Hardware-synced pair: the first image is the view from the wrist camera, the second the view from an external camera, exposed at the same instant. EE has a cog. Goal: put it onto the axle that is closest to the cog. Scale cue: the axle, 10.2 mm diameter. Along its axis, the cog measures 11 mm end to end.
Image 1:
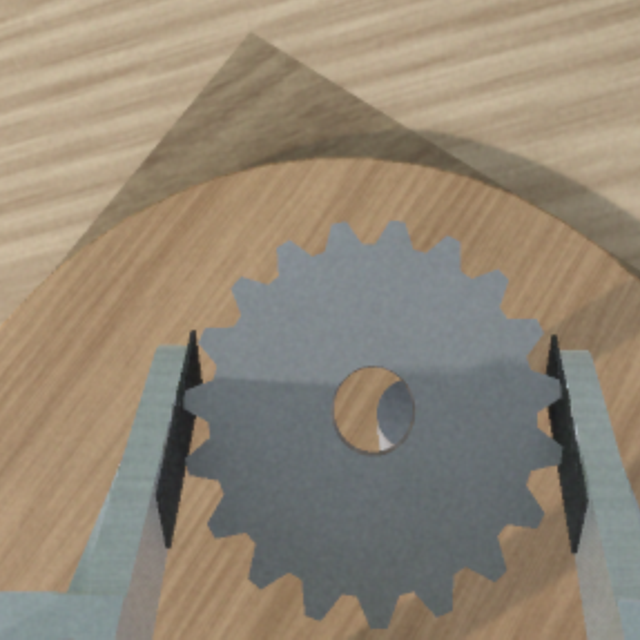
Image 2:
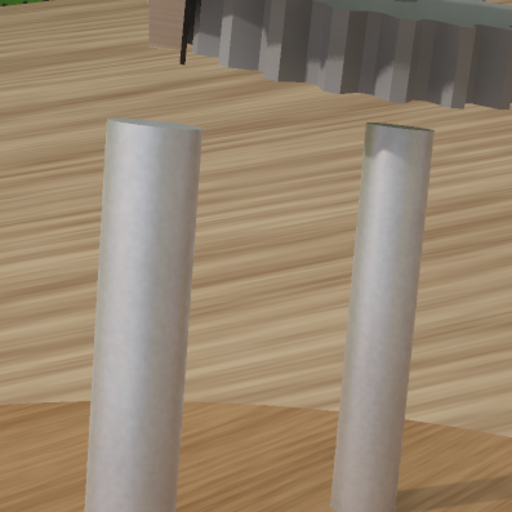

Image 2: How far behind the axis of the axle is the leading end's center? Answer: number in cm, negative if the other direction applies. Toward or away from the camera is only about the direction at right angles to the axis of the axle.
-0.10
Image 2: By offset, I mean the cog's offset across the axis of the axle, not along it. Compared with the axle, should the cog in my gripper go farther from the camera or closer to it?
It should go farther from the camera.
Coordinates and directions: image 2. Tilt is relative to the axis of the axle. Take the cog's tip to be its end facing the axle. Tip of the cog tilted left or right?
Left
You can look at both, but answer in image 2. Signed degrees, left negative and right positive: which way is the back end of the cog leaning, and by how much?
+1.9°
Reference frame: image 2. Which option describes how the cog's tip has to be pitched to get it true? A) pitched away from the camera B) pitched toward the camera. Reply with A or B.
B
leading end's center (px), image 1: (373, 408)
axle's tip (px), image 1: (409, 413)
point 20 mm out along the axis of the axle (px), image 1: (412, 396)
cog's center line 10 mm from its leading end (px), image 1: (373, 410)
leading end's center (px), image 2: (368, 68)
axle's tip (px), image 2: (400, 126)
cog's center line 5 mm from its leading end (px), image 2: (372, 34)
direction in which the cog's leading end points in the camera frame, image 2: [-0.17, 0.93, 0.33]
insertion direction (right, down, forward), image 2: [-0.12, 0.97, 0.21]
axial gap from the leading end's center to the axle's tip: 0.78 cm
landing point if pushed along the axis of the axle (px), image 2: (363, 122)
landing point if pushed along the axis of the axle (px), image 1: (373, 415)
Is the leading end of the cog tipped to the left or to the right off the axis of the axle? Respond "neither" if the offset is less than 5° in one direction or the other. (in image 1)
neither
